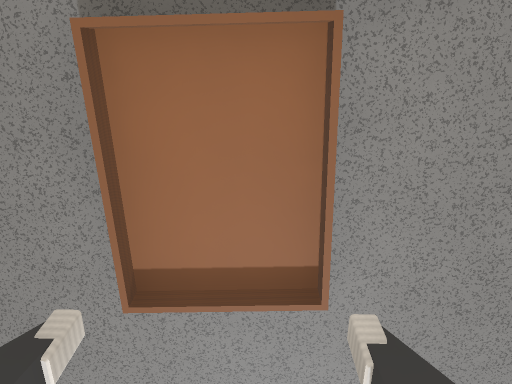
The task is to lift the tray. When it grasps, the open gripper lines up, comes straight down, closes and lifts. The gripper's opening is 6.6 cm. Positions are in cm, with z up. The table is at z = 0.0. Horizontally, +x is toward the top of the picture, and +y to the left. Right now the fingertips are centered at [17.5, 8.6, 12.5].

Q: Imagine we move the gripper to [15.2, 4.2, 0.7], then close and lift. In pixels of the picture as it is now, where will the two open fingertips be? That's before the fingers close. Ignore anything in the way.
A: [259, 214] and [377, 216]

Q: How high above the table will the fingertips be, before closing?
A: 0.7 cm

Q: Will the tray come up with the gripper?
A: Yes

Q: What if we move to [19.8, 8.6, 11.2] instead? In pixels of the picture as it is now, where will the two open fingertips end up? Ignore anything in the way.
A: [91, 218] and [344, 222]

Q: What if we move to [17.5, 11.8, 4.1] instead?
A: [94, 197] and [238, 199]

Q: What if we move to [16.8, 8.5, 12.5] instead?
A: [93, 345] and [350, 349]
